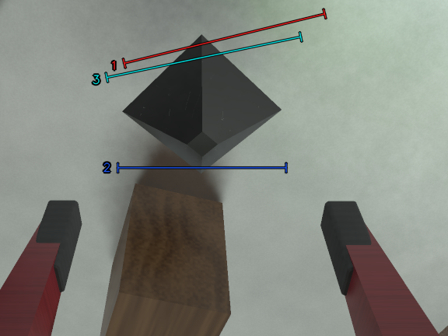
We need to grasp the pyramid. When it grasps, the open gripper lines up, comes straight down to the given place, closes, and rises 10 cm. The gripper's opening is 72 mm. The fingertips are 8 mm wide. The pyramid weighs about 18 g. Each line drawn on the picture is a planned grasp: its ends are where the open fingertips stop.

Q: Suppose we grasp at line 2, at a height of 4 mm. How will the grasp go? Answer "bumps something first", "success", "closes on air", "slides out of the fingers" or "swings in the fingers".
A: slides out of the fingers
